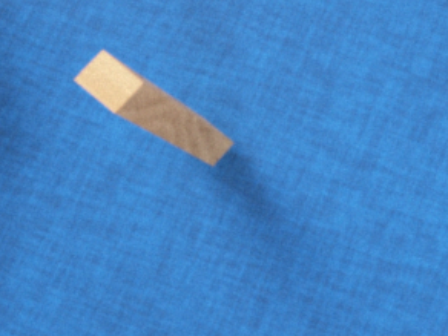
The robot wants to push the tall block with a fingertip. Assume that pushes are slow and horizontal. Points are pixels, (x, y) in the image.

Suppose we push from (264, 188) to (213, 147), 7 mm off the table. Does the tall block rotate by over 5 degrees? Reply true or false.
false
